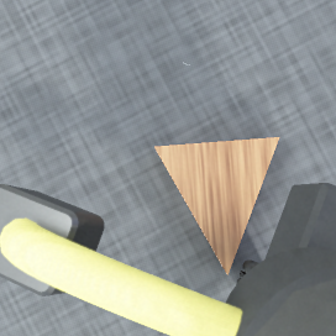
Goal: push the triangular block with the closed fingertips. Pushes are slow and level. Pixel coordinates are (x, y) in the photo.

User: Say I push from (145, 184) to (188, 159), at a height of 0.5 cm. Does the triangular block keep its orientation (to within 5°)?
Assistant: No.
